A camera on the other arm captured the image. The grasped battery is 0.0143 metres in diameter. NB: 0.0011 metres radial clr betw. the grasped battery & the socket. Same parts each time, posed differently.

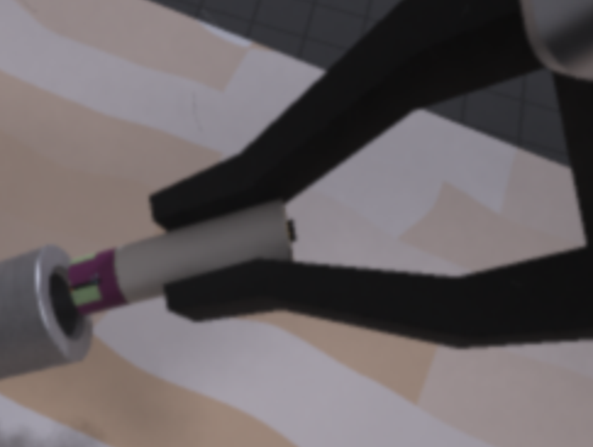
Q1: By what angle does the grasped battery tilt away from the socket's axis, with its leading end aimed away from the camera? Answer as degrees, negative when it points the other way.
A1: -4
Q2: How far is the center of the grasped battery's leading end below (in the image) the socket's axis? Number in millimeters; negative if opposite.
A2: -2.9
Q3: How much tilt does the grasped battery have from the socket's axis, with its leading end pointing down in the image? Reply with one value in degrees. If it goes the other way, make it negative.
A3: -1
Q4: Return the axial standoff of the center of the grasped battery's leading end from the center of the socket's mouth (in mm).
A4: 3.0

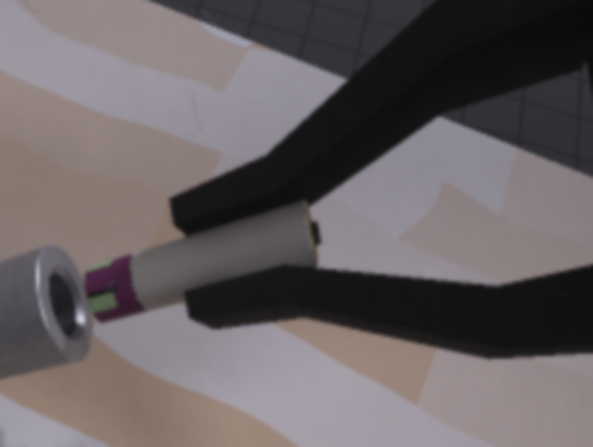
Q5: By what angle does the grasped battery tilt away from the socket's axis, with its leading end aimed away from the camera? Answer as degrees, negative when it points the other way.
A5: 0
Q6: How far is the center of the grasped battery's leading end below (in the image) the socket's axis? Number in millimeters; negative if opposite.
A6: 0.0
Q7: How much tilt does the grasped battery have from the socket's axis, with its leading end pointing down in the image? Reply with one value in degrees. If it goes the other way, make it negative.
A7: 0
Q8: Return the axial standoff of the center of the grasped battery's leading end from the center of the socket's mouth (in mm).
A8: 7.8

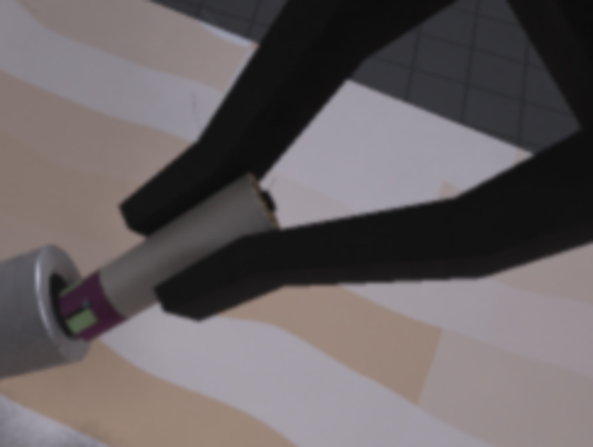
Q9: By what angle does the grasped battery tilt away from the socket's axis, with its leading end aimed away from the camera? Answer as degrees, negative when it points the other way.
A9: 1
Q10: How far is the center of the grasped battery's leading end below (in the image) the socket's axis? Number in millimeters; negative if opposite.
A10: 3.9
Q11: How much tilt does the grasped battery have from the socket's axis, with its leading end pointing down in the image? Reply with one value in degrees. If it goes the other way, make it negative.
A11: 15
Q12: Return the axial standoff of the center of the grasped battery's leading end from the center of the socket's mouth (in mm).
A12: 2.0

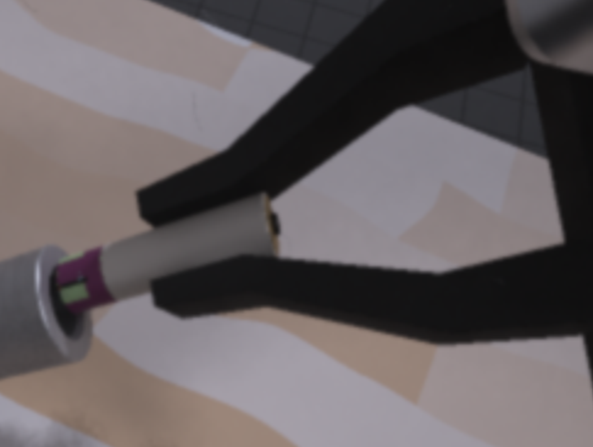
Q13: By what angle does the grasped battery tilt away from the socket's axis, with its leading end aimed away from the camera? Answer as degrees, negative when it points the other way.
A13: 1
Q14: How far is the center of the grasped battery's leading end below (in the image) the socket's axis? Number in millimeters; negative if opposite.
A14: -3.9
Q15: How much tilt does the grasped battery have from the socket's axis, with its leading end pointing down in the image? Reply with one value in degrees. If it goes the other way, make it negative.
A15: 0
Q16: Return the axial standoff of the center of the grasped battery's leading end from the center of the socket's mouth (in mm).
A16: 0.2

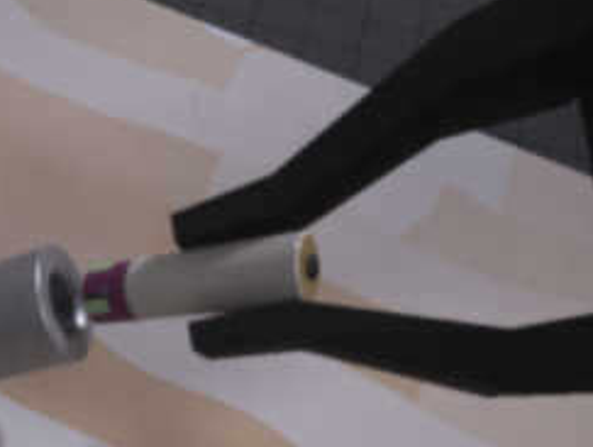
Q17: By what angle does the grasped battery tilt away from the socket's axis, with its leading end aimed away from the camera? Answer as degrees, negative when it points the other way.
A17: 13
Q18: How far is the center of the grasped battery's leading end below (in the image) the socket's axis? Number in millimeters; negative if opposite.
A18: 0.1
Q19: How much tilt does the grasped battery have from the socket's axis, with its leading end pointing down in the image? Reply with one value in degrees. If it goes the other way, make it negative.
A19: -7
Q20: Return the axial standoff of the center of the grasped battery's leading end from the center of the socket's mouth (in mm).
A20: 8.3

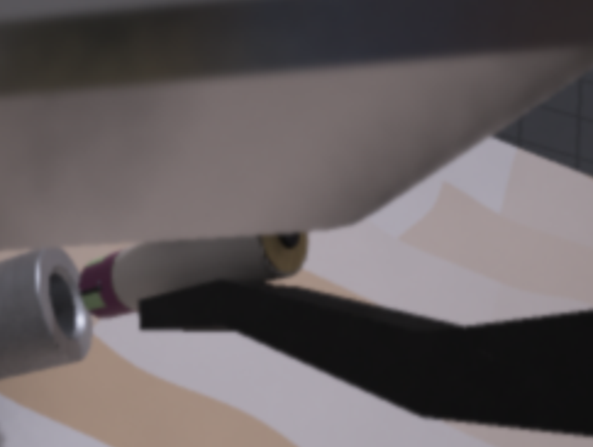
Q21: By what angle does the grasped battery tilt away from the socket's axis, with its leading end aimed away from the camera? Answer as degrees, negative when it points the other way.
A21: 29
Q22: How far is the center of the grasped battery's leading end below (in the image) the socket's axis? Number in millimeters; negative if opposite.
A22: -1.0
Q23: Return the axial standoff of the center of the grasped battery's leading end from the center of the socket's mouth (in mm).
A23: 11.2

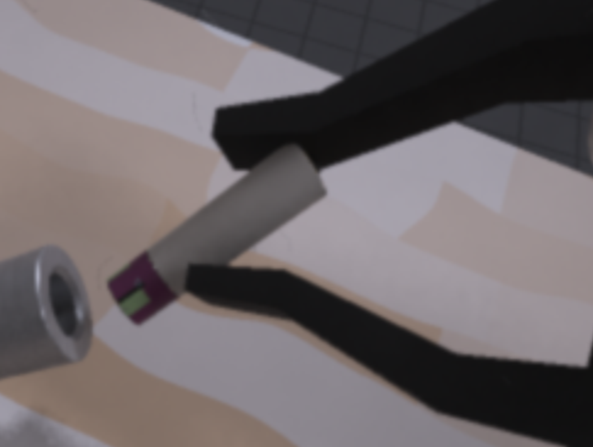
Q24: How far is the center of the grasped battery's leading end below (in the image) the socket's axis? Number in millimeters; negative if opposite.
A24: 3.6
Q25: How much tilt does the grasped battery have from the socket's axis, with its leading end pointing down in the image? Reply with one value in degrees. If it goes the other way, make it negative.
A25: 21
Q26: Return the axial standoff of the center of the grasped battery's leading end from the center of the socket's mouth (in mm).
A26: 12.6

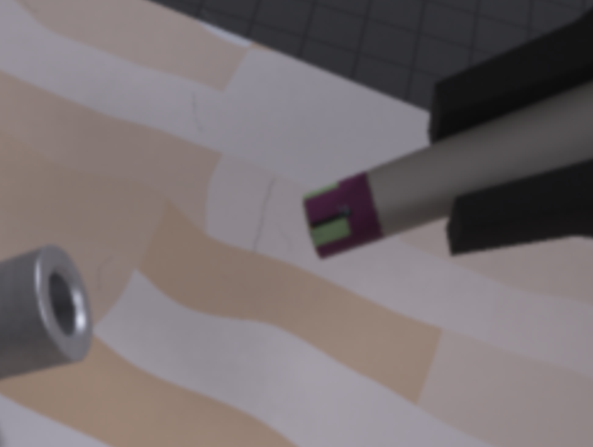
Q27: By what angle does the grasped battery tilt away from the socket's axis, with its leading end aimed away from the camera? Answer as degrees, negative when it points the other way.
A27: 1
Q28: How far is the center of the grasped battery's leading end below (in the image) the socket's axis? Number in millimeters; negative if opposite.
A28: -1.2
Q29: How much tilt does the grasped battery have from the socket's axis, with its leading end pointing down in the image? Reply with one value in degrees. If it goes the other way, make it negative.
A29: 4
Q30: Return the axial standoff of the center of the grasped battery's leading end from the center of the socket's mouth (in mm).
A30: 57.4
